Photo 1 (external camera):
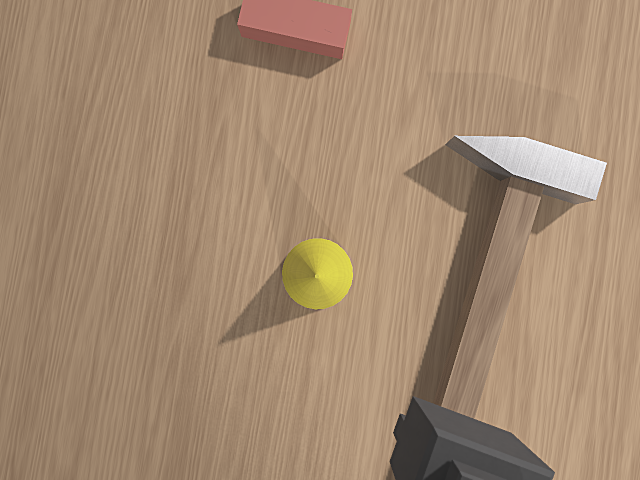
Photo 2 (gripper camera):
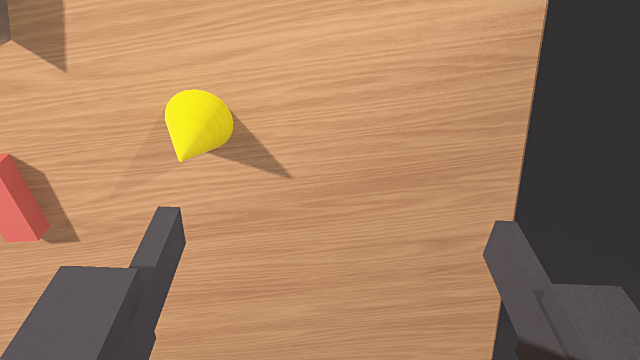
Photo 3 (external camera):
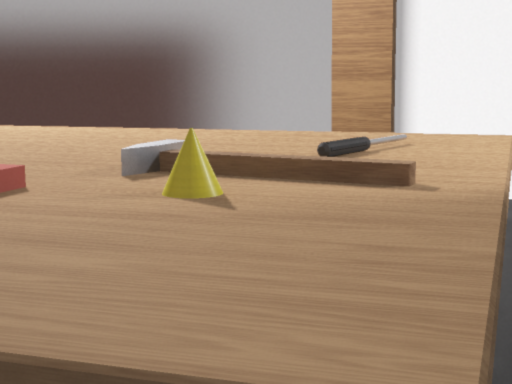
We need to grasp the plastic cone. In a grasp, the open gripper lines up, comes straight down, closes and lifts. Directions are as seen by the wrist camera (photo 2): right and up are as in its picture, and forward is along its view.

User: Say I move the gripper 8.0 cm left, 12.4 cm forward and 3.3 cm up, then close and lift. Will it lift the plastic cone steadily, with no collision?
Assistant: Yes

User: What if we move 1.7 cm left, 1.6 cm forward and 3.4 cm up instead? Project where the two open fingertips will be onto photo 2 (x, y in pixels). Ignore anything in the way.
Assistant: (145, 111) and (417, 125)

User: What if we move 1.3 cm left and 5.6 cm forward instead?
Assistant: (195, 210) and (405, 219)
